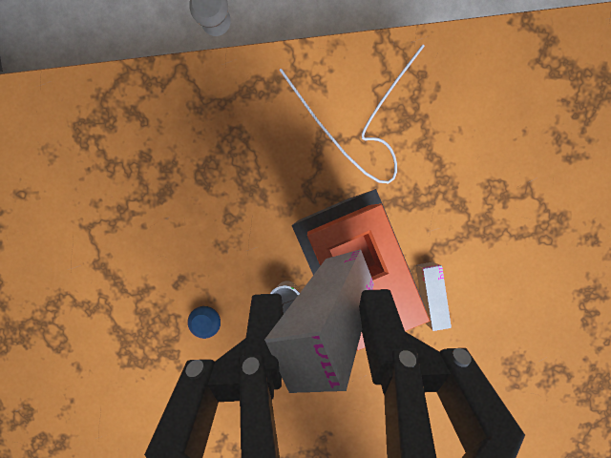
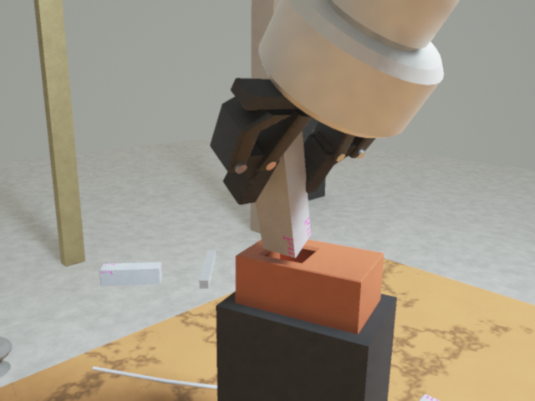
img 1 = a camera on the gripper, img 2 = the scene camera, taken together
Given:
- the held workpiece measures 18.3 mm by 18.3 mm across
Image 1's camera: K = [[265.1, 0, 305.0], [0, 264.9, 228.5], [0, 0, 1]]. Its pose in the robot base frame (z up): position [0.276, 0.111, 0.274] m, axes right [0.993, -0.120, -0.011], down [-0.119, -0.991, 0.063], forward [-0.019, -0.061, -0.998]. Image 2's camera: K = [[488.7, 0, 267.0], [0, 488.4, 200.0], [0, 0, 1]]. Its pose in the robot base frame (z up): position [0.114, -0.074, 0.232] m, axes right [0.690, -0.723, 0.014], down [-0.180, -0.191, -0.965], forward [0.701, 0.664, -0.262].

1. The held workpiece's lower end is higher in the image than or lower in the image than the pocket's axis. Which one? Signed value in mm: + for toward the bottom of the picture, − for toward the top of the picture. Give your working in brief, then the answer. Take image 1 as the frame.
Tip at (349, 270), pocket at (357, 261)
Gap along the axis ≈ 7.0 mm
Pushed straight in, it lands at (347, 267)
Its miss has a component of 6.4 px toward the bottom of the picture
Scale that way ≈ 1.92 px/mm
Offset = 6.4 / 1.92 = 3.3 mm
Final answer: 3.3
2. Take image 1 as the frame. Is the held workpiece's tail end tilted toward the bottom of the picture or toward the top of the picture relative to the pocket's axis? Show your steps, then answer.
Tip at (349, 270)
50 mm back along its center line: (318, 334)
If it were straight, that would be at (375, 306)
The difference has a component of 33.2 px toward the bottom of the picture
At about 3.13 px/mm, that's 33.2 / 3.13 = 10.6 mm
Its tail end leans asin(10.6 / 50) = 12° that way, so its tip points toward the top of the picture
Final answer: down
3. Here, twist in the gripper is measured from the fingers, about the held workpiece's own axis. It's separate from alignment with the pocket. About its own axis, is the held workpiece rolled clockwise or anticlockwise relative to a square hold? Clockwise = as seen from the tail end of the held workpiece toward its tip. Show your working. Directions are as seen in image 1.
Across its tip, its midline runs from (334, 274) to (366, 266)
Square in the fingers, that would run from (332, 268) to (367, 272)
So it's rolled about 22° anticlockwise
Final answer: anticlockwise
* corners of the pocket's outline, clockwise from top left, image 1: (329, 250), (369, 233), (385, 272), (346, 288)
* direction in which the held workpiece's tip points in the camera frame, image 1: [0.35, -0.27, 0.90]
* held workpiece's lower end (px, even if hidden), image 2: (287, 242)
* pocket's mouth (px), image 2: (289, 251)
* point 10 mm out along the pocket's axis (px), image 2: (290, 233)
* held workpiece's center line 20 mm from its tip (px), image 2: (283, 212)
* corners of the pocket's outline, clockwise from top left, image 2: (262, 254), (280, 241), (316, 248), (300, 262)
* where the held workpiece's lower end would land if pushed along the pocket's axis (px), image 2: (286, 255)
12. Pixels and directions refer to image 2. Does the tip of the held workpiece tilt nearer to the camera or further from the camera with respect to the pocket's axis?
further
